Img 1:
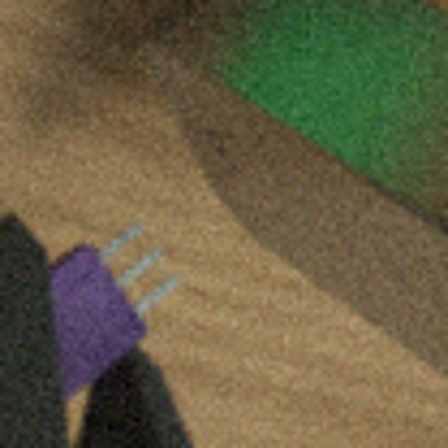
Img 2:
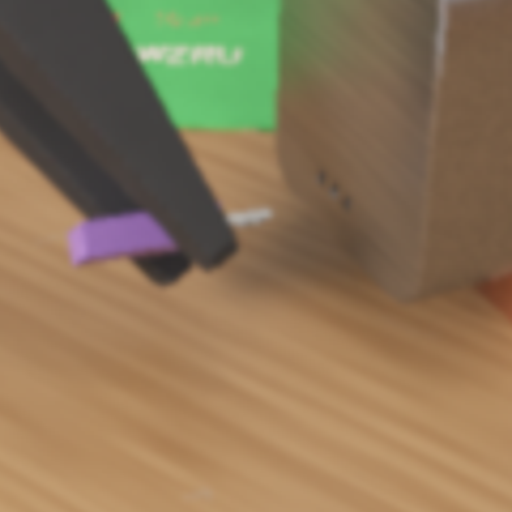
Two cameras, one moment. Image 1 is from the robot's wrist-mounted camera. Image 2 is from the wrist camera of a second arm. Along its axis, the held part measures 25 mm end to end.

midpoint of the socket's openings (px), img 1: (221, 152)
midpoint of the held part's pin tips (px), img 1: (158, 251)
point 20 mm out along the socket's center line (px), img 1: (93, 284)
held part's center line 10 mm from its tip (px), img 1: (88, 307)
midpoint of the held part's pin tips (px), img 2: (263, 216)
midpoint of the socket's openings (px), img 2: (333, 188)
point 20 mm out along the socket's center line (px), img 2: (199, 225)
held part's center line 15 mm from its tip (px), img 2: (152, 233)
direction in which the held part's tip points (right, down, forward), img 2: [0.98, -0.16, 0.13]
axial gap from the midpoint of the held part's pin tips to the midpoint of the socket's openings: 12.2 mm
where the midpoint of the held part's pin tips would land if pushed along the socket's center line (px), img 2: (344, 194)
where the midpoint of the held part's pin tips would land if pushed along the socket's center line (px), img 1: (234, 171)
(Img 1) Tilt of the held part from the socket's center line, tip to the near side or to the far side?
far side
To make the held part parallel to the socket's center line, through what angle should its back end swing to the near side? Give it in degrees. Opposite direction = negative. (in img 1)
-9
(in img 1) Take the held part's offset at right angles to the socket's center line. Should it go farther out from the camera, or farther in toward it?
Farther in toward the camera, 2.0 mm.
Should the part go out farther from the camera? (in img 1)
No
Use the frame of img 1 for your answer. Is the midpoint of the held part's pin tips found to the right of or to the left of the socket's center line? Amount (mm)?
right, 2.6 mm
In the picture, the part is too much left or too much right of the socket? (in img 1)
Too much right
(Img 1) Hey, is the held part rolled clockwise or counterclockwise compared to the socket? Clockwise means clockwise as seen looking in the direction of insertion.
counterclockwise
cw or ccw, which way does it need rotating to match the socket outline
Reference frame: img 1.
cw
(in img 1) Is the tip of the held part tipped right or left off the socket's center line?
right
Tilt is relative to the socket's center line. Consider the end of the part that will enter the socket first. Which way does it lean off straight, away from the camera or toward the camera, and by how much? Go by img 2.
Toward the camera, 10°
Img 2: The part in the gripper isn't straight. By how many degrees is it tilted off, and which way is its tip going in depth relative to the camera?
10°, tip toward the camera
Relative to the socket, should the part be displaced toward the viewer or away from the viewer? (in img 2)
Away from the viewer
